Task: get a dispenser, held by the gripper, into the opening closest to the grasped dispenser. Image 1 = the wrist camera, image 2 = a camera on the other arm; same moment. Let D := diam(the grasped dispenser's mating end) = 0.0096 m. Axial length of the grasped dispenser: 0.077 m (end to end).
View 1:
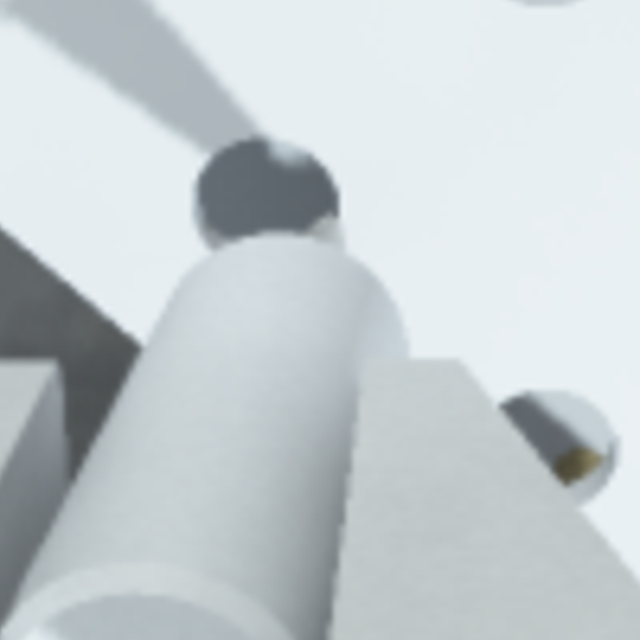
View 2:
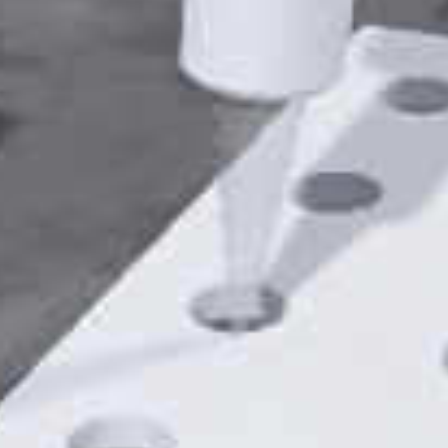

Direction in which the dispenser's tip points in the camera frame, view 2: [-0.05, 0.80, 0.60]
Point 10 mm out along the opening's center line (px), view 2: (237, 220)
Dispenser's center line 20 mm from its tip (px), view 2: (256, 138)
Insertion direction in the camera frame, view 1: [0.01, -0.44, 0.90]
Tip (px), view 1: (329, 228)
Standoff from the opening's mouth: 0.3 mm
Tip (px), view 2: (239, 327)
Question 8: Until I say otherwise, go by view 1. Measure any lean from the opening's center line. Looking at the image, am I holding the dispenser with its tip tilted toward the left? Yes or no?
No
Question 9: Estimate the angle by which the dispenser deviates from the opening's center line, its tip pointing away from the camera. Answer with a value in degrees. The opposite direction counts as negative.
+6
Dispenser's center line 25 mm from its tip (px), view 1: (287, 344)
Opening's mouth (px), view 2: (238, 307)
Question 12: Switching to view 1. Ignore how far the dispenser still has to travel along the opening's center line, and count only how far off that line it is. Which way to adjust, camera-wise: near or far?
Near.
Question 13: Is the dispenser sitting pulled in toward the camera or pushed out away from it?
Pushed out away from the camera, 0.8 mm.
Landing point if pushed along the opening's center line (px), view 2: (239, 330)
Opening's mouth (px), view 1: (265, 207)
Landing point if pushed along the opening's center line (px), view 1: (329, 227)
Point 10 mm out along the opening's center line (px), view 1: (256, 265)
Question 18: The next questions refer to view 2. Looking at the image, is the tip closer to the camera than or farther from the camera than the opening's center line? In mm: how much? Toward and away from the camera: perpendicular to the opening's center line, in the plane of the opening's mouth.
4.7 mm closer
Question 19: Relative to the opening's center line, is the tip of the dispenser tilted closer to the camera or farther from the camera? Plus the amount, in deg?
5 deg closer
